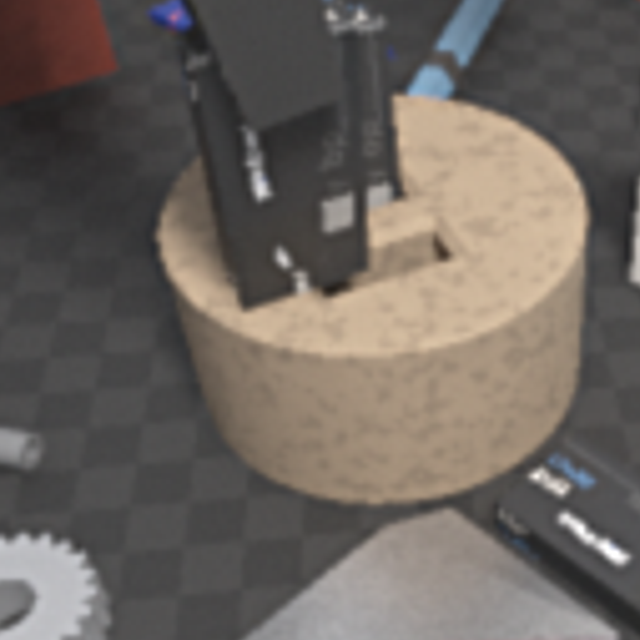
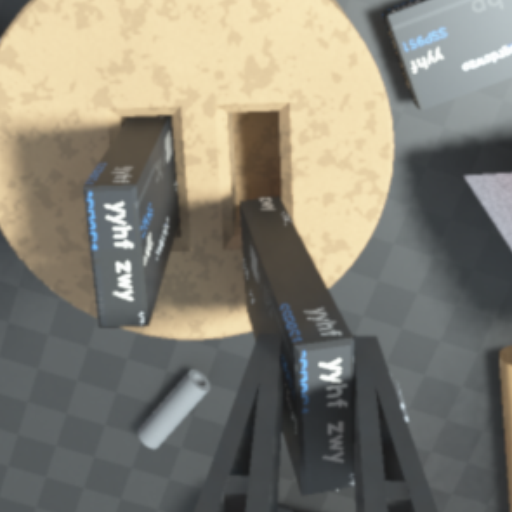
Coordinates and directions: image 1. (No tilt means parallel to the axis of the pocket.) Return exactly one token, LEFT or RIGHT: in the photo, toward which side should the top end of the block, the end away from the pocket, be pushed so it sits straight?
LEFT
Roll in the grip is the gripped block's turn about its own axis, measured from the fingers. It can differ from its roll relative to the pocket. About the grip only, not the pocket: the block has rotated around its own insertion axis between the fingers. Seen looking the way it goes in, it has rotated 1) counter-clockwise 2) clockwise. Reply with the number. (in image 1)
1
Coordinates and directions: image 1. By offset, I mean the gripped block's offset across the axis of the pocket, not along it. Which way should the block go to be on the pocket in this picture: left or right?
right
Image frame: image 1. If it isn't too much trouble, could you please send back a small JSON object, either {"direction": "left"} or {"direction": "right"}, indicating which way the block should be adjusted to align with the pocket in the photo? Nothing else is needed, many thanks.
{"direction": "right"}
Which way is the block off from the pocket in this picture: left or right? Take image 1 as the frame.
left
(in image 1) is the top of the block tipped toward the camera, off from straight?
yes
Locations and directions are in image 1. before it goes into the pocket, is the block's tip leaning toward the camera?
no
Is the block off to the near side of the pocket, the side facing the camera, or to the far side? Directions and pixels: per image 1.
near
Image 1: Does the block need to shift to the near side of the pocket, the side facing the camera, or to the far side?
far
